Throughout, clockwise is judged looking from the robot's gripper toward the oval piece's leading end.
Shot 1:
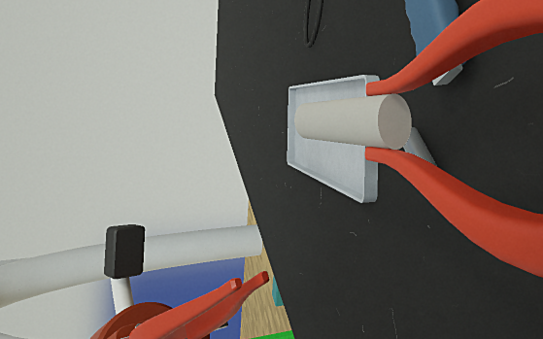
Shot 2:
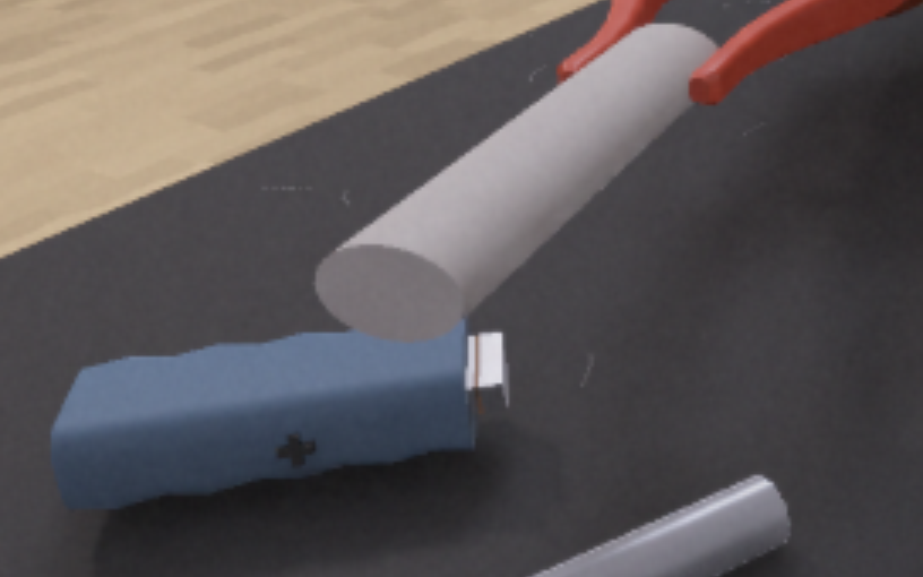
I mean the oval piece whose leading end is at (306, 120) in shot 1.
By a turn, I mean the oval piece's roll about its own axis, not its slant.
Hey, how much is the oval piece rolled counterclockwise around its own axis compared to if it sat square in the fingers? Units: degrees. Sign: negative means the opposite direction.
4
